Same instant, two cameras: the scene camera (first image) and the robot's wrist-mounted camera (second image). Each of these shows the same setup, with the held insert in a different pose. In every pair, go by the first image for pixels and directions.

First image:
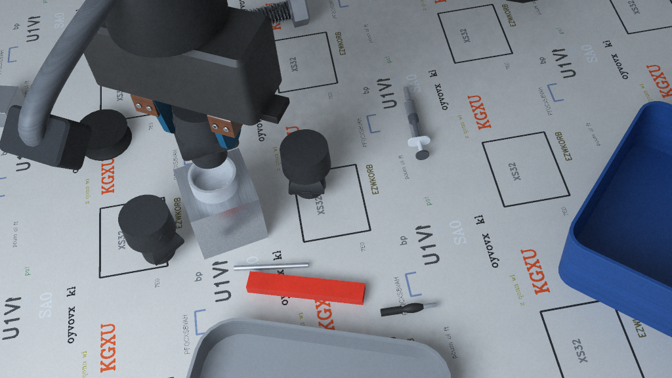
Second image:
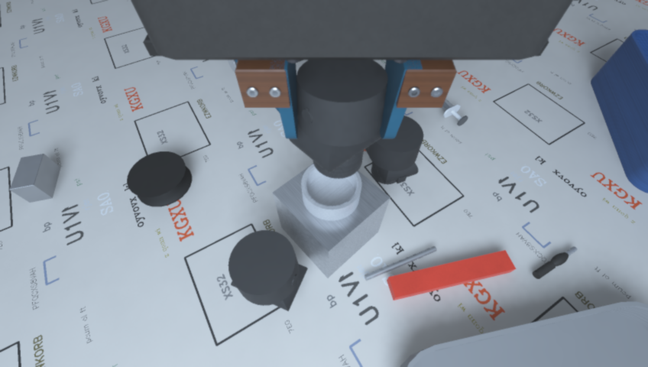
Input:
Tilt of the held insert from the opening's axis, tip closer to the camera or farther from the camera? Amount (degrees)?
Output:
Closer, 5°
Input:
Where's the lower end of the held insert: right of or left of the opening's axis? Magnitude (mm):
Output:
Right, 2 mm
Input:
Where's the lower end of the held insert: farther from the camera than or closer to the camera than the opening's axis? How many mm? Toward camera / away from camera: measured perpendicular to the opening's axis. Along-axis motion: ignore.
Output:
Closer, 2 mm
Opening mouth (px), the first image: (211, 173)
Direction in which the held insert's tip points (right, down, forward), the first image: [0.02, 0.67, 0.75]

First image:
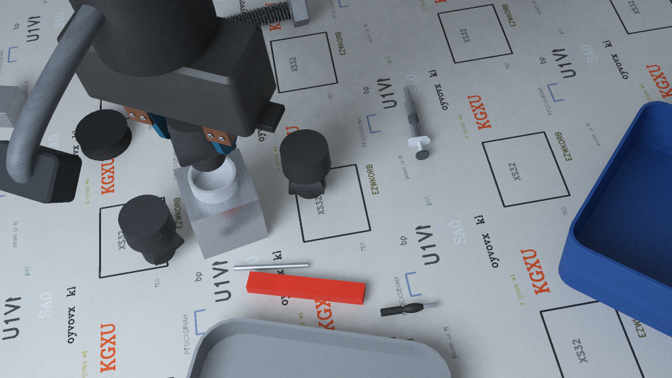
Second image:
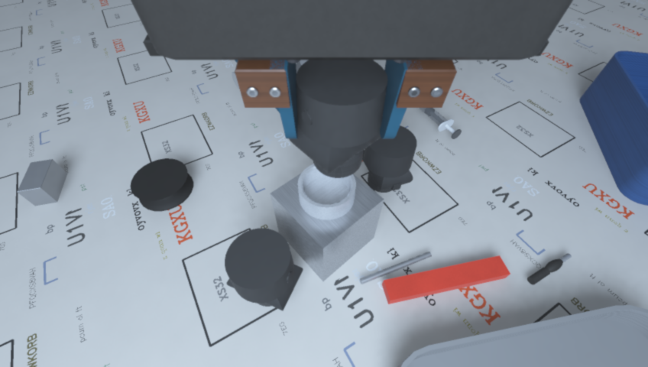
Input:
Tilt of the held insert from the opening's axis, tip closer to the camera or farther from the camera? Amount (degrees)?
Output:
0°
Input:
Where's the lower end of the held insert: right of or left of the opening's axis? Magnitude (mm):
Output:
Right, 1 mm
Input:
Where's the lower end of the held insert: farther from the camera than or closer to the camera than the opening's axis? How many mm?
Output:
Closer, 8 mm
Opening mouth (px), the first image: (211, 173)
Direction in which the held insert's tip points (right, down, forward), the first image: [0.07, 0.58, 0.81]

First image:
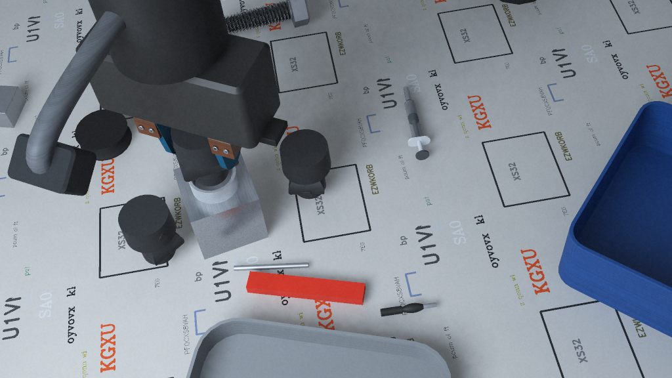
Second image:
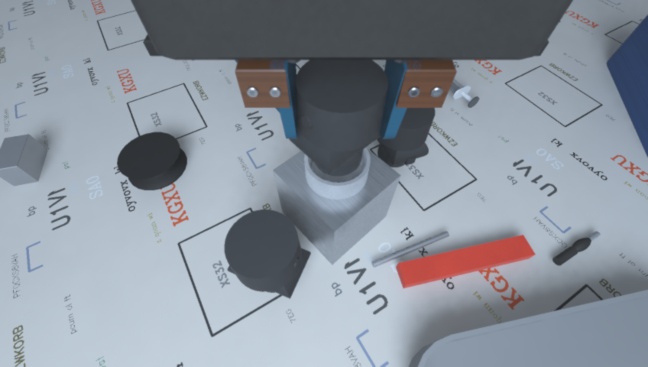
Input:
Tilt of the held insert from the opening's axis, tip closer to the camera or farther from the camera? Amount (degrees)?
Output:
0°
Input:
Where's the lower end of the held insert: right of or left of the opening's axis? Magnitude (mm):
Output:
0 mm
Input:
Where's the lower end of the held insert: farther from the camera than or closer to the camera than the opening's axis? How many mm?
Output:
0 mm
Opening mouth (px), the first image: (211, 173)
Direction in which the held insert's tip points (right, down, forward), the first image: [0.07, 0.58, 0.81]

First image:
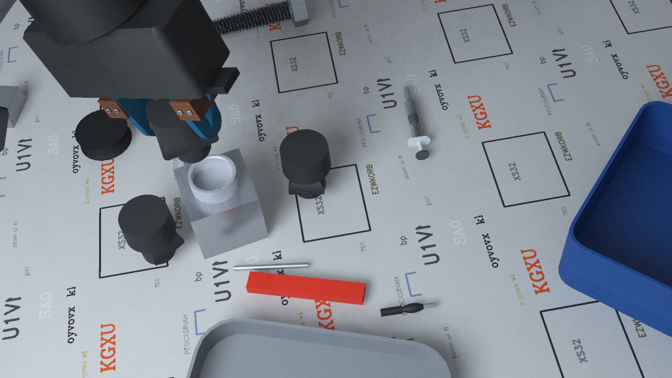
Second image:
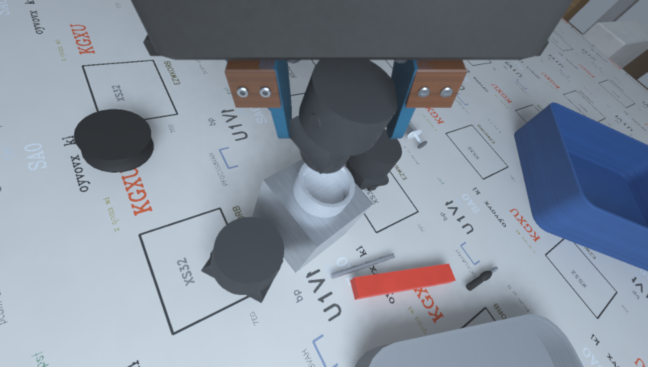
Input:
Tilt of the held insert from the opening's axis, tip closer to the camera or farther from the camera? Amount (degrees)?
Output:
Farther, 2°
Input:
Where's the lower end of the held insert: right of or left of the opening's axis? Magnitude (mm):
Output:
Left, 7 mm
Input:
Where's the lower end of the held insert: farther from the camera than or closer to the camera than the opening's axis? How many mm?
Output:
Farther, 8 mm
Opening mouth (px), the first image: (211, 173)
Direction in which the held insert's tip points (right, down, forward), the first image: [0.14, 0.53, 0.84]

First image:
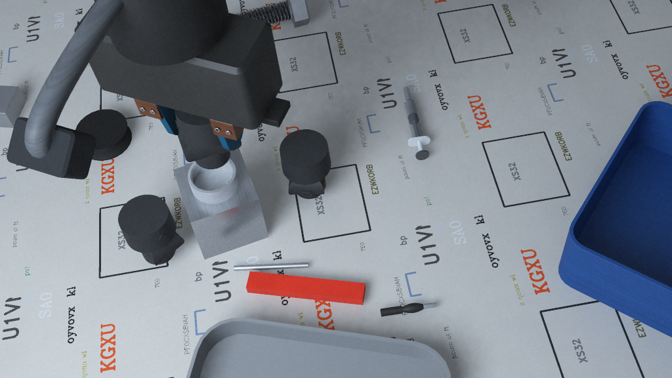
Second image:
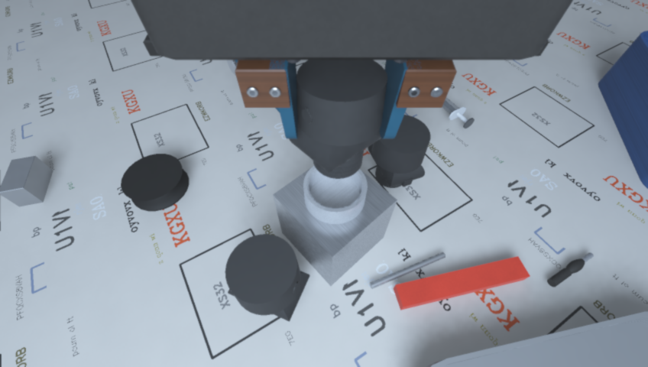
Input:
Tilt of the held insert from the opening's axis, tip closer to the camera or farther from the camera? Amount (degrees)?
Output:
Closer, 4°
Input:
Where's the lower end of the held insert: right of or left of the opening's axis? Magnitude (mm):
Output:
Right, 4 mm
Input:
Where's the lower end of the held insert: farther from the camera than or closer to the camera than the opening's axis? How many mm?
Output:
Farther, 4 mm
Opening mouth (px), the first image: (211, 173)
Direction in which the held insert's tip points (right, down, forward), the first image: [0.03, 0.65, 0.76]
